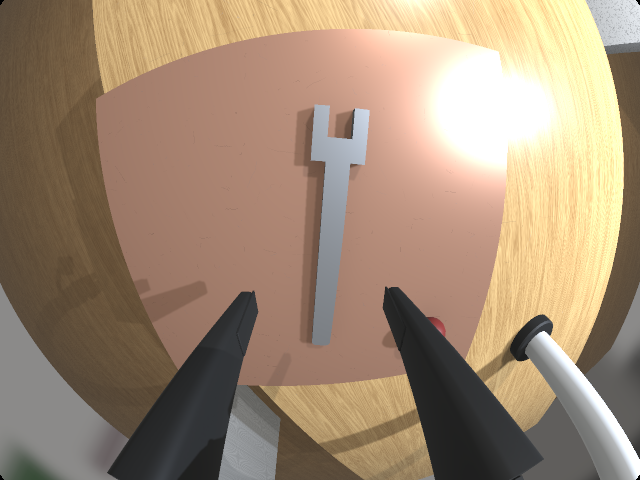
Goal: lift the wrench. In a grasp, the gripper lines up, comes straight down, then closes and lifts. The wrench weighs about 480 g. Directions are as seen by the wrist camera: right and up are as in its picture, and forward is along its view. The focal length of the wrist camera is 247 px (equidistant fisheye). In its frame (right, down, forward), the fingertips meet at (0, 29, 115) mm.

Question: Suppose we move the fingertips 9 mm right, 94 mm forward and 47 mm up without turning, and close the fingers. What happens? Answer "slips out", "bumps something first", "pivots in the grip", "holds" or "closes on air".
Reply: holds
